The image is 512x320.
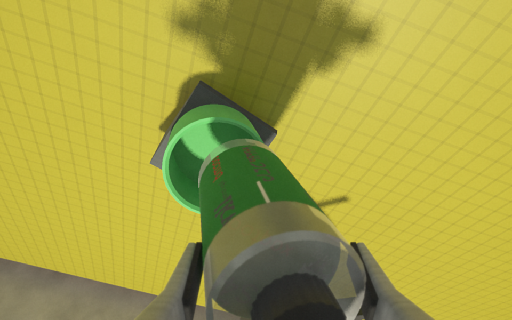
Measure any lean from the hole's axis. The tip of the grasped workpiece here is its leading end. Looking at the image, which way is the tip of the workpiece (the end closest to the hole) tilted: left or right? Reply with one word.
left

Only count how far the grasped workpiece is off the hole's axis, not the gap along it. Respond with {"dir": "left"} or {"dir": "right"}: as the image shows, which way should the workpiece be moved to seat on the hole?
{"dir": "left"}

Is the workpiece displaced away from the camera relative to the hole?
Yes

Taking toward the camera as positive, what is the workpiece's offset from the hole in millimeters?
-6.7 mm
